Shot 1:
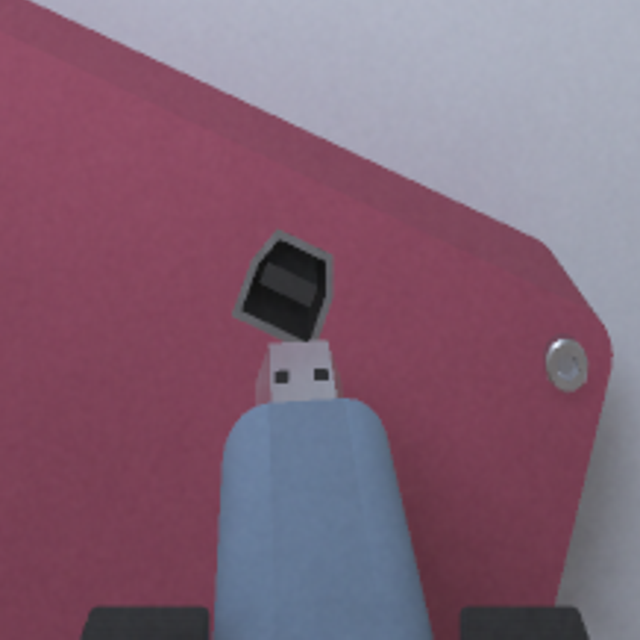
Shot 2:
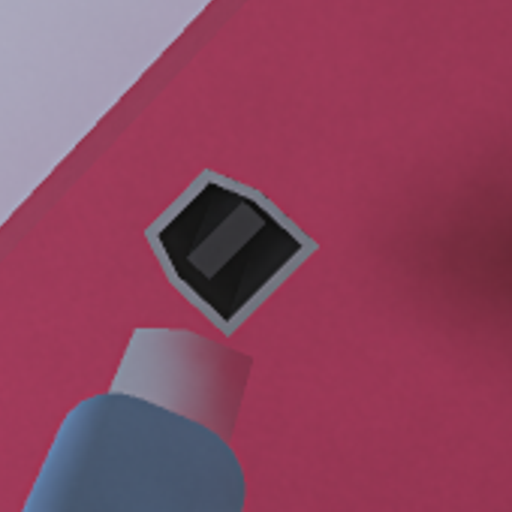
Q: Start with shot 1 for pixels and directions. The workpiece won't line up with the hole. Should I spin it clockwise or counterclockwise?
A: Spin it 23° clockwise.
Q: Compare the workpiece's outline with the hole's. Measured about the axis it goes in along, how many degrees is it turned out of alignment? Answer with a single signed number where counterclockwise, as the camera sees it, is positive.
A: +23 degrees
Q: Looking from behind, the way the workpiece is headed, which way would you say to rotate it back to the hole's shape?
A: Clockwise.
